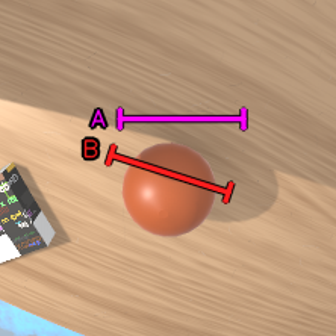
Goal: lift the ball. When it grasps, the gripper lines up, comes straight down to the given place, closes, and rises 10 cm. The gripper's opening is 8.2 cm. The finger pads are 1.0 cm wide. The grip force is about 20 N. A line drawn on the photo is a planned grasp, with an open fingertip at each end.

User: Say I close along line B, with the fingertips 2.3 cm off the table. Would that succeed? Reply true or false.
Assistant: true
